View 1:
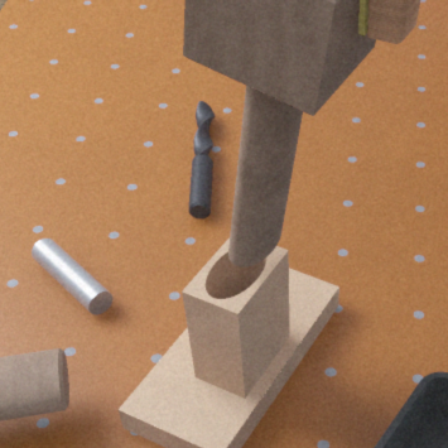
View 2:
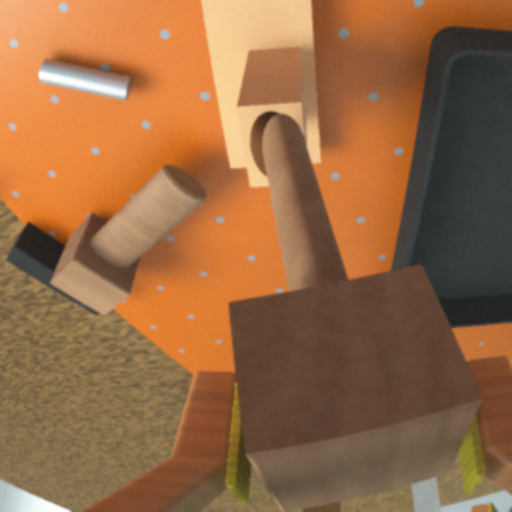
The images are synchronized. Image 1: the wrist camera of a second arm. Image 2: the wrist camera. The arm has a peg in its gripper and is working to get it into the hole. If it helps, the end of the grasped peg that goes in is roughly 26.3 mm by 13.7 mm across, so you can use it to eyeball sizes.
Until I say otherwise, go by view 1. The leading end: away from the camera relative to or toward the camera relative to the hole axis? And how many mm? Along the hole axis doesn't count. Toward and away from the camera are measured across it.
away, 2.9 mm
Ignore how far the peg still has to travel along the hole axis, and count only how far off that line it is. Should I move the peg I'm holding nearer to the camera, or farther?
I should move it nearer.
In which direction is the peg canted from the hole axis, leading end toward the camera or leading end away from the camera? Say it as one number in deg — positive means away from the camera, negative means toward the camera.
5
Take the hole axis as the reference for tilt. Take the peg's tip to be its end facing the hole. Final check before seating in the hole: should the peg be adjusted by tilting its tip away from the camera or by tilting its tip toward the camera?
It should be adjusted by tilting its tip 5° toward the camera.
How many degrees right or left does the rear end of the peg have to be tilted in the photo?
8° left.
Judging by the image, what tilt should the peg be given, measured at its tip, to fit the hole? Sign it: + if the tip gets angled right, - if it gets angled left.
8°
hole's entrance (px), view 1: [236, 270]
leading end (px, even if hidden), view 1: [255, 243]
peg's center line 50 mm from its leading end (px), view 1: [272, 121]
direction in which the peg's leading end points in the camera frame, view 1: [-0.19, 0.59, 0.78]
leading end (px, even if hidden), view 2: [283, 147]
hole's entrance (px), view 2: [274, 147]
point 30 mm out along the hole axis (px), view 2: [270, 206]
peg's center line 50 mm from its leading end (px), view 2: [312, 262]
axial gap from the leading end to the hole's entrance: 9.0 mm
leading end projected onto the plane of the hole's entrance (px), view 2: [284, 131]
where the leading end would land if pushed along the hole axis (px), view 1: [256, 263]
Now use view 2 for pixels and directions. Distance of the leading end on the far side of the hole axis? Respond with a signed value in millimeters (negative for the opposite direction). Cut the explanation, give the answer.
-6.6
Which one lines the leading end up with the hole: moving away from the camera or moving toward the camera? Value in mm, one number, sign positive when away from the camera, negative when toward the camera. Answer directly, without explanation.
6.6
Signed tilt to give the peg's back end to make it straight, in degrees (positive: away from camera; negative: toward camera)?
+2°
